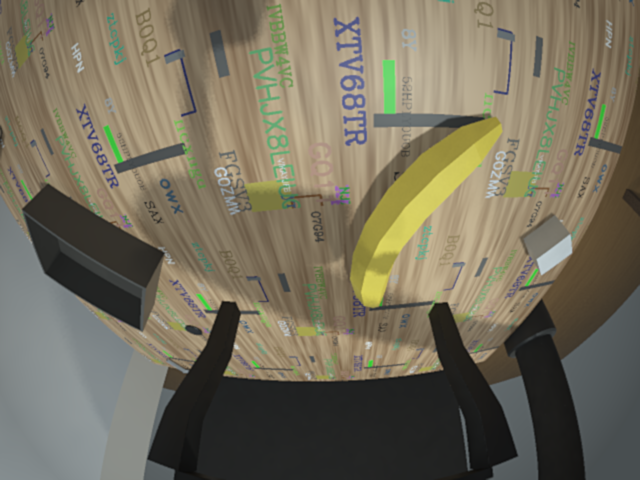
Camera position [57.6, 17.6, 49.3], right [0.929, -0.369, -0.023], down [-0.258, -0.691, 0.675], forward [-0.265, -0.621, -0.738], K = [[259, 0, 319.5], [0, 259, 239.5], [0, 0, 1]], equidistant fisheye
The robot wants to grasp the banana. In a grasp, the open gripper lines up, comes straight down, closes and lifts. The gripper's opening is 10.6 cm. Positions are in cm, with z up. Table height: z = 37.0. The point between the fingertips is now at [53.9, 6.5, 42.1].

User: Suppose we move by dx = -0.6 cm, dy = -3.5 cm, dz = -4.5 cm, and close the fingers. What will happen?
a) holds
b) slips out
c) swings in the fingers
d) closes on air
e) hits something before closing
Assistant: a
